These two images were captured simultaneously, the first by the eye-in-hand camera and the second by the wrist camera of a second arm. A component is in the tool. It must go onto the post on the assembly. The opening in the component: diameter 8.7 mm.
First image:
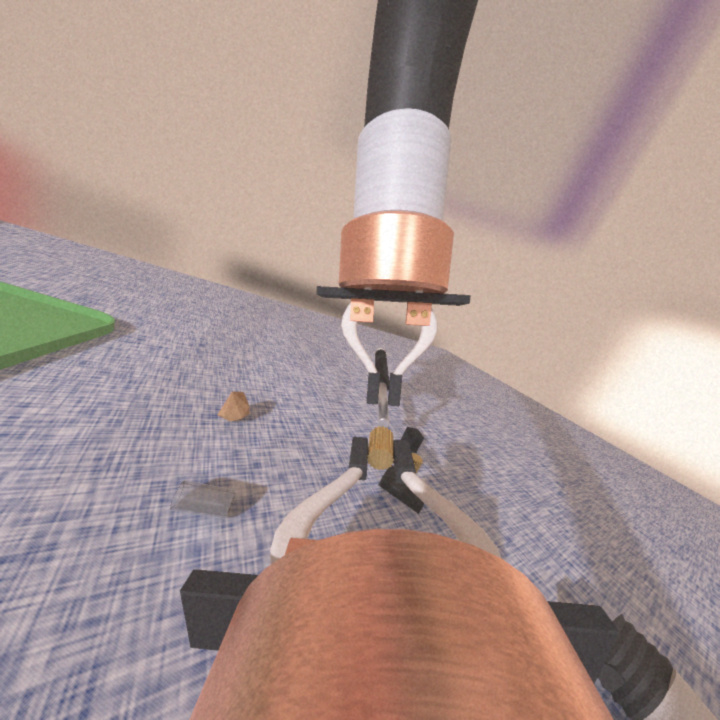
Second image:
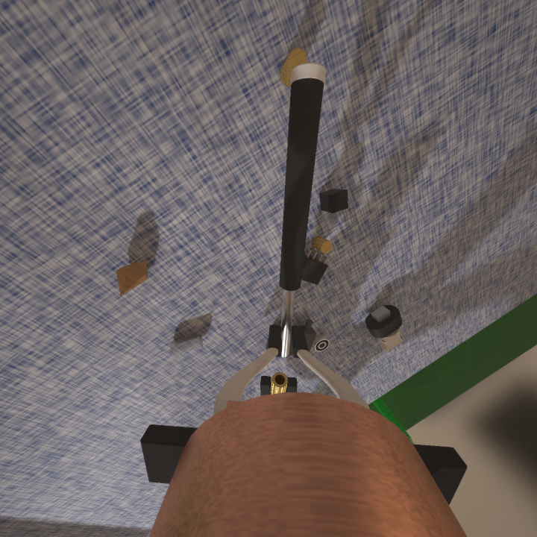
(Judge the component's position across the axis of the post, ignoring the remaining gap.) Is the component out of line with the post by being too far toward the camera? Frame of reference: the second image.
Yes

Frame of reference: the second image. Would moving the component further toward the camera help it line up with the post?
No

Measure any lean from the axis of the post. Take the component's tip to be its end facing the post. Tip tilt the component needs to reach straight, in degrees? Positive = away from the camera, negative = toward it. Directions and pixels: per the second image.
+3.9°

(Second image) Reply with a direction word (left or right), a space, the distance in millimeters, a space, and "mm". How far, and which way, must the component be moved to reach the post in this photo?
right 1.6 mm

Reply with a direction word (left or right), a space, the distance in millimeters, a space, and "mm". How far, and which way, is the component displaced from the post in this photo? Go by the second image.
left 1.6 mm
